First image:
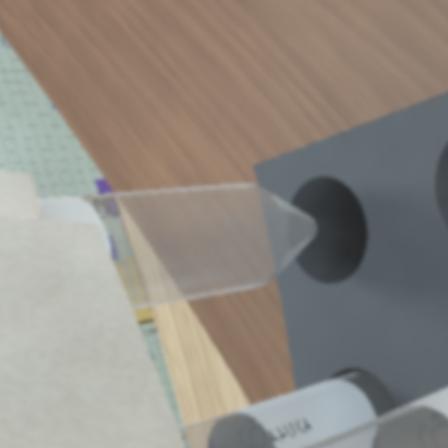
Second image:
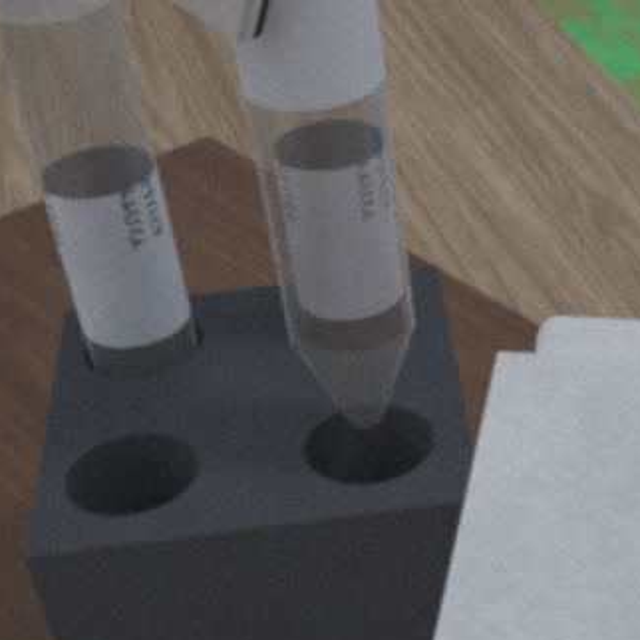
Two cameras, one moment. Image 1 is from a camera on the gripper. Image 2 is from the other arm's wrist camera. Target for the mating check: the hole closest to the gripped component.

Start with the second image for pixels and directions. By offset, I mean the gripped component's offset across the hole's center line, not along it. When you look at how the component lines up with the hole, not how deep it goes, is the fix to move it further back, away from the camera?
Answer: Yes

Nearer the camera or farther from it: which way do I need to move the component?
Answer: Farther from it.
